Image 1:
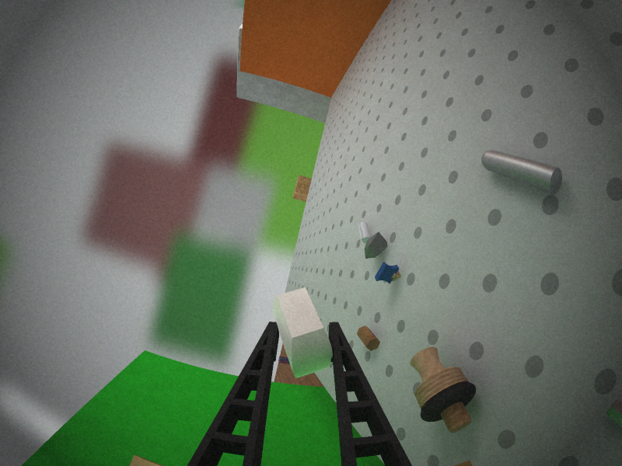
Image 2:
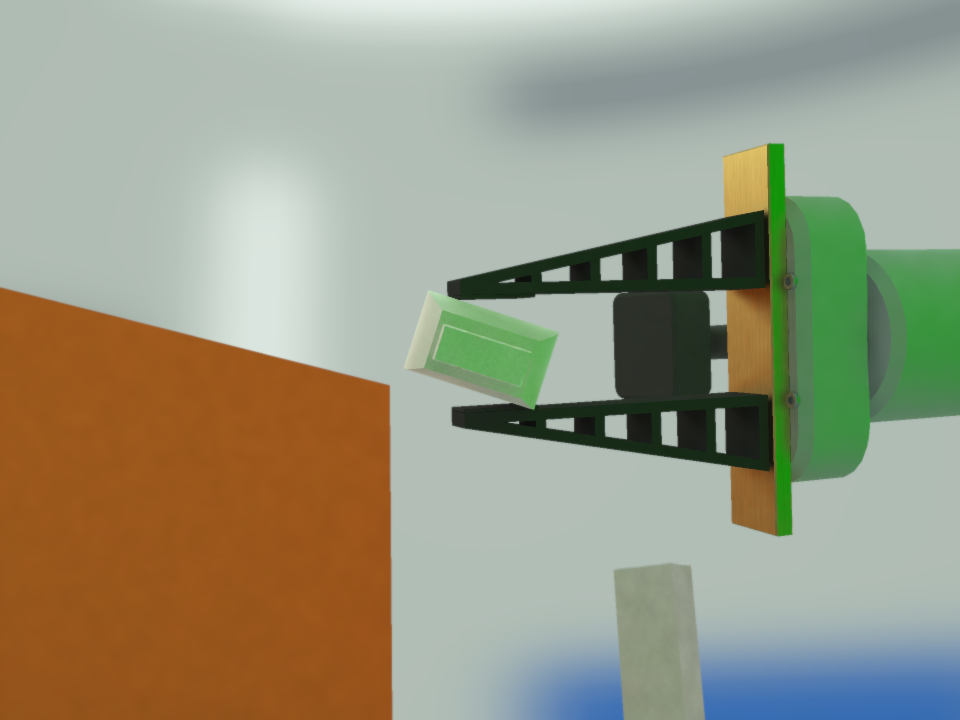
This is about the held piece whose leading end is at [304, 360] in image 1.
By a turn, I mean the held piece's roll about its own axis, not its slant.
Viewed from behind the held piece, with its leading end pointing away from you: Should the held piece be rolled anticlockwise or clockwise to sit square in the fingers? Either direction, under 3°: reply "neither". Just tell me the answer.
Clockwise
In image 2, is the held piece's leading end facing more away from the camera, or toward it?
Toward
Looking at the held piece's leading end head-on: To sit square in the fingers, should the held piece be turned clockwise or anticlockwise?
Anticlockwise
